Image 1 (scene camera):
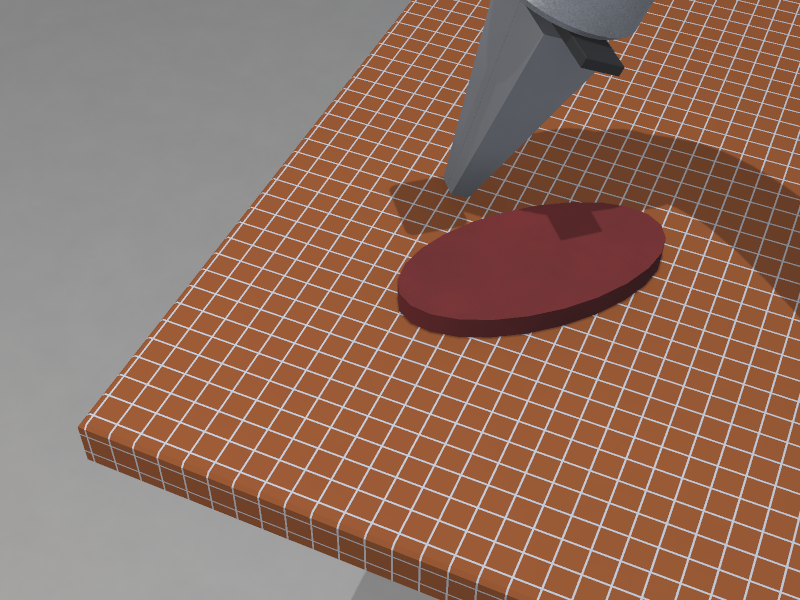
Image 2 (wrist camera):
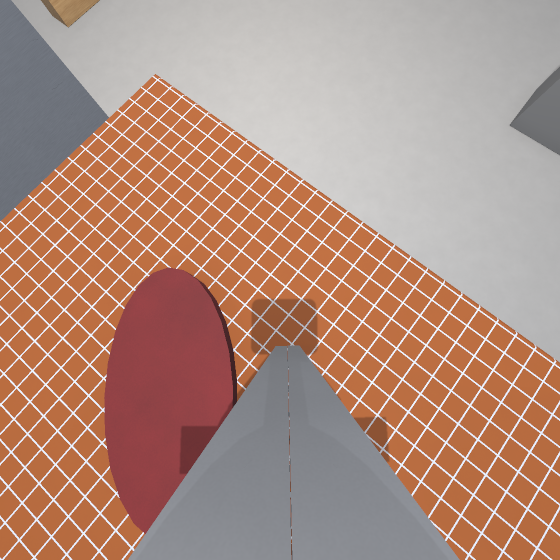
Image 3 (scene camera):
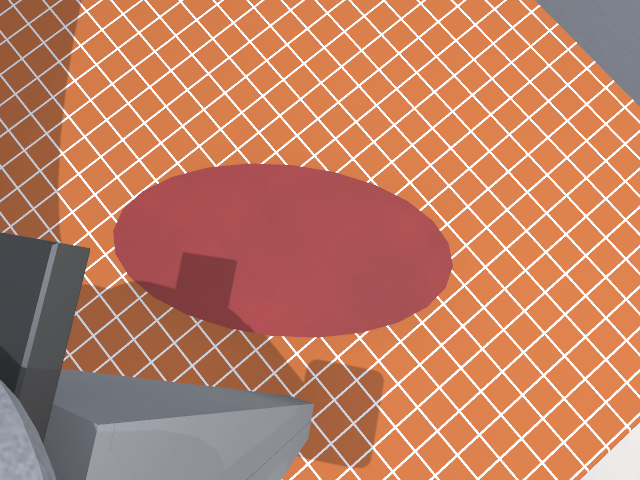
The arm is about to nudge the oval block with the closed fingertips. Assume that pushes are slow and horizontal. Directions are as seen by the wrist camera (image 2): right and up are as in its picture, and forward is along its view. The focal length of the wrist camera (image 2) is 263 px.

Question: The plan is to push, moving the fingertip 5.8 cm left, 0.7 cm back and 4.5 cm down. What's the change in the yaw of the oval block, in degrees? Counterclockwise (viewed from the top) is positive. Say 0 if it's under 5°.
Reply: -30
